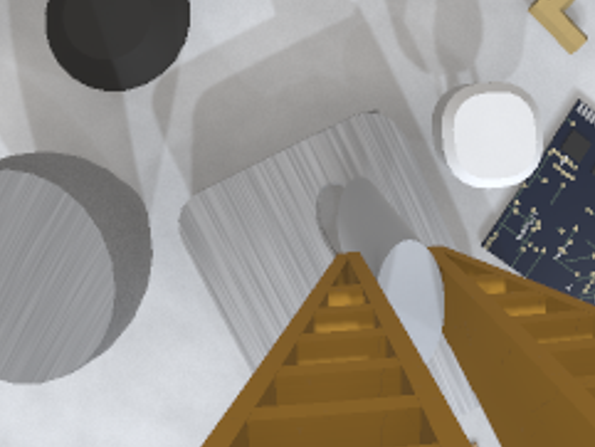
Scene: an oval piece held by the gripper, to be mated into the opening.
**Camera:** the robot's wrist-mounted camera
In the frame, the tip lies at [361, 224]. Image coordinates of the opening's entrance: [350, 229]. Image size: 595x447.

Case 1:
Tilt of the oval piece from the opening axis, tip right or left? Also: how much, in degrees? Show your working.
Tip at [361, 224]
50 mm back along its center line: [391, 276]
If it were straight, that would be at [371, 264]
The difference has a component of 21.2 px right
At about 4.39 px/mm, that's 21.2 / 4.39 = 4.8 mm
Its tail end leans asin(4.8 / 50) = 6° that way, so its tip points left
Answer: left, 6 degrees

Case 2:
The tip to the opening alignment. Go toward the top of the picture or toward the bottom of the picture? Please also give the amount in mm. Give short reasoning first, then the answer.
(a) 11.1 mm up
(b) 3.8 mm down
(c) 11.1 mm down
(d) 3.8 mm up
Tip at [361, 224], opening at [350, 229]
Gap along the axis ≈ 11.2 mm
Pushed straight in, it lands at [360, 217]
Its miss has a component of 12.2 px toward the top of the picture
Scale that way ≈ 3.2 px/mm
Offset = 12.2 / 3.2 = 3.8 mm
Answer: b

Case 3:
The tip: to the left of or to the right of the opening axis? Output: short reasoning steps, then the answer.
Tip at [361, 224], opening at [350, 229]
Gap along the axis ≈ 11.2 mm
Pushed straight in, it lands at [360, 217]
Its miss has a component of 9.5 px right
Scale that way ≈ 3.24 px/mm
Offset = 9.5 / 3.24 = 2.9 mm
Answer: right

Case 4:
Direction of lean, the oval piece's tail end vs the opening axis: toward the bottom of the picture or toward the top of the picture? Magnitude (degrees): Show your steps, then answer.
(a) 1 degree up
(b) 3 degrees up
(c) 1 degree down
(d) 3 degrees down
Tip at [361, 224]
50 mm back along its center line: [391, 276]
If it were straight, that would be at [371, 264]
The difference has a component of 12.4 px toward the bottom of the picture
At about 4.31 px/mm, that's 12.4 / 4.31 = 2.9 mm
Its tail end leans asin(2.9 / 50) = 3° that way, so its tip points toward the top of the picture
Answer: d

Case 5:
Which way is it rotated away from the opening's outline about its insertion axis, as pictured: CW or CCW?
CW

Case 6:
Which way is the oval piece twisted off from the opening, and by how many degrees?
Clockwise, 23°

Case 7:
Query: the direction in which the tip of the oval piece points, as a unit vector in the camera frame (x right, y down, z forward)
[0.03, -0.30, 0.95]

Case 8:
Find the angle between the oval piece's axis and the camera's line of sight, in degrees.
16 degrees

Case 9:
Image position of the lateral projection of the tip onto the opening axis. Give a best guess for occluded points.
[351, 236]
